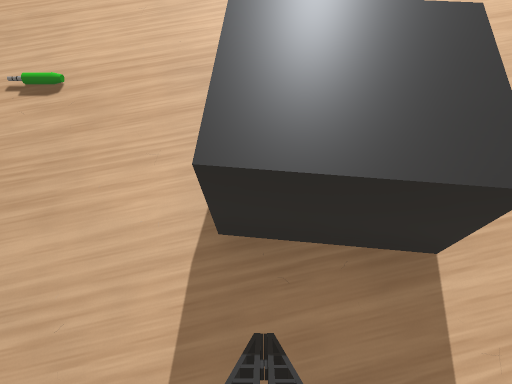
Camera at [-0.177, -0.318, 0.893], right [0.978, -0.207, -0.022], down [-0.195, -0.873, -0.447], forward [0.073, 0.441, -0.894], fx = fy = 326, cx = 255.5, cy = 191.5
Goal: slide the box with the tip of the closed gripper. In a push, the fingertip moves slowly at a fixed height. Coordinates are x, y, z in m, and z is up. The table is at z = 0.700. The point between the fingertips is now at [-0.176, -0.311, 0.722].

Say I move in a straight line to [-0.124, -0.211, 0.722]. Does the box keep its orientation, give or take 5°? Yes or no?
No

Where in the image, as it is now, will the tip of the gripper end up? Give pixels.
[309, 149]

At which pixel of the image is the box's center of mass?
[338, 129]

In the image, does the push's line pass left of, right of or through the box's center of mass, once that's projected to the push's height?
Left of it
